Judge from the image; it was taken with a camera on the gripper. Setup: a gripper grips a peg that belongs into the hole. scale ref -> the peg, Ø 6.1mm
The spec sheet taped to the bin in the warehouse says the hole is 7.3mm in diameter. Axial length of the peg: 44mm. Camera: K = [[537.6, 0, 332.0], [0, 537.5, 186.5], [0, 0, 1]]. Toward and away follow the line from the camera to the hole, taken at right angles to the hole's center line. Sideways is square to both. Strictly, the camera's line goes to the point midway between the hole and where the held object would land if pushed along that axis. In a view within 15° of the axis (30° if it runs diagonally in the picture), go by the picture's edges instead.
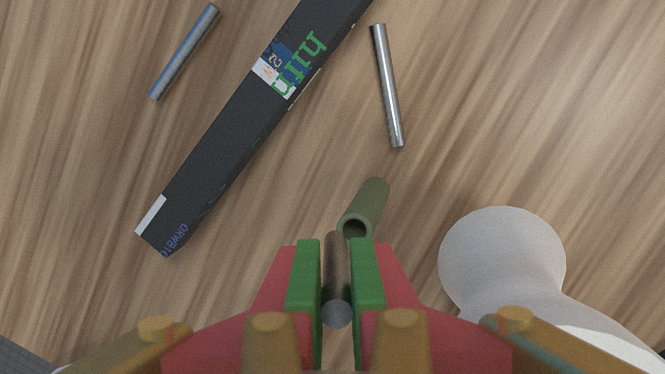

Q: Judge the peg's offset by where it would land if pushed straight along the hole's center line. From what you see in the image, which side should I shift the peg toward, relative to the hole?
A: The right
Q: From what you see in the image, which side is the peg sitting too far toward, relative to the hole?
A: The left
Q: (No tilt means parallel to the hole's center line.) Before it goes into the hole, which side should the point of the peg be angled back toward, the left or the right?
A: It should be angled back toward the right.
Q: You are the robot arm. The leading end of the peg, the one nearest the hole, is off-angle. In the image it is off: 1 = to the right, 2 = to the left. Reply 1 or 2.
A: 2
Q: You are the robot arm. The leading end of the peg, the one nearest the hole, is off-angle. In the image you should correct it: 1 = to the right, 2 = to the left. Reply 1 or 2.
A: 1
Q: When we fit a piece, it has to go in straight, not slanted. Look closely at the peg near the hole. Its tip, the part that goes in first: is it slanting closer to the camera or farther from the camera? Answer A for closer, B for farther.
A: B
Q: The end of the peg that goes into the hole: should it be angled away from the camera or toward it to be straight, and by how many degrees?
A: Toward the camera, 6°
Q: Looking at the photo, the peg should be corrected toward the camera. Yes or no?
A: No
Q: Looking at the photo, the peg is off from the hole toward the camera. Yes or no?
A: Yes
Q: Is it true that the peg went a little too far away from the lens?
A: No
